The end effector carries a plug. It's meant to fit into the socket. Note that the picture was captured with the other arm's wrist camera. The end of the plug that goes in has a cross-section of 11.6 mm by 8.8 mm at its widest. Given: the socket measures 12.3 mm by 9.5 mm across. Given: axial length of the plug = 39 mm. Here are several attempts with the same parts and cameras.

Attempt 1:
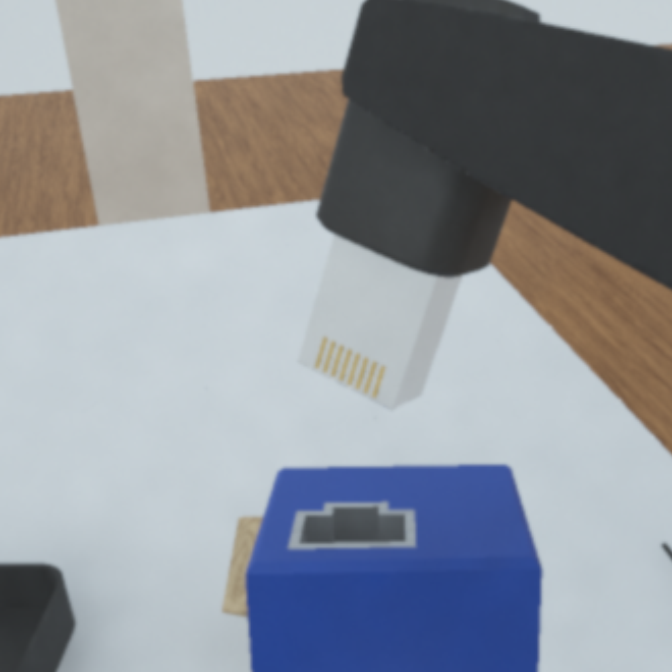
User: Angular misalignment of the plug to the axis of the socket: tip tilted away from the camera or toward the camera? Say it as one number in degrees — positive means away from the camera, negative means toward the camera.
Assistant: +5.9
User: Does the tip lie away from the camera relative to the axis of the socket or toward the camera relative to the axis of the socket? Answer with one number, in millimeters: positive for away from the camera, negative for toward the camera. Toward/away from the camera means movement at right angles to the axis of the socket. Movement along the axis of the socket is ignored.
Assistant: -9
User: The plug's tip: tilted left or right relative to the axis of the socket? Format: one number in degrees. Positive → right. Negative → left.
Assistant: -17.4
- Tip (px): (359, 380)
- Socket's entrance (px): (354, 528)
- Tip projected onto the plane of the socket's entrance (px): (363, 563)
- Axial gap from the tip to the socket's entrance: 21 mm

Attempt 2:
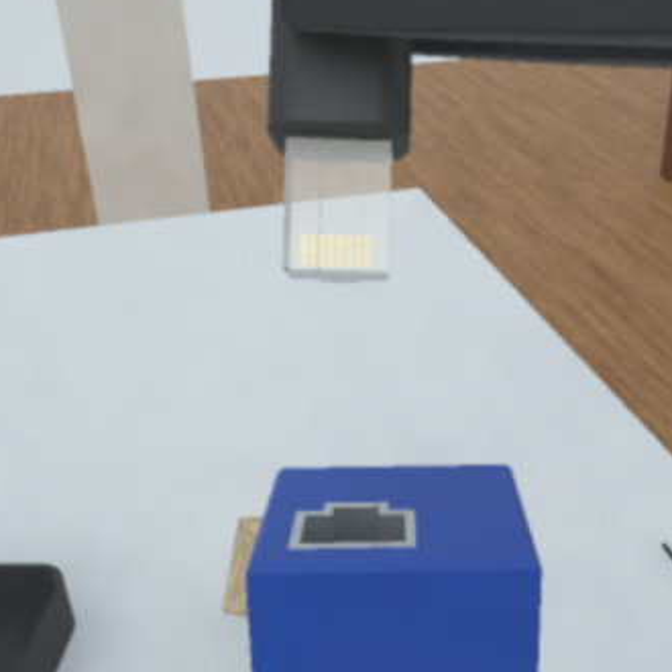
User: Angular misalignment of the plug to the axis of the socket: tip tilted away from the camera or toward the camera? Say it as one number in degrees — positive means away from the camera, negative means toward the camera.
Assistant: -19.8
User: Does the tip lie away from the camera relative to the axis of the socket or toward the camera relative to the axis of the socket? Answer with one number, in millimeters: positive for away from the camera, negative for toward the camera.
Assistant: +3
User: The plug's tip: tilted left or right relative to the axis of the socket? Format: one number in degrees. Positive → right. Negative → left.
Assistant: -3.0
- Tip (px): (337, 276)
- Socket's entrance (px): (354, 528)
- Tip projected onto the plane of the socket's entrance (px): (344, 517)
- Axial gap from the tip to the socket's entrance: 30 mm
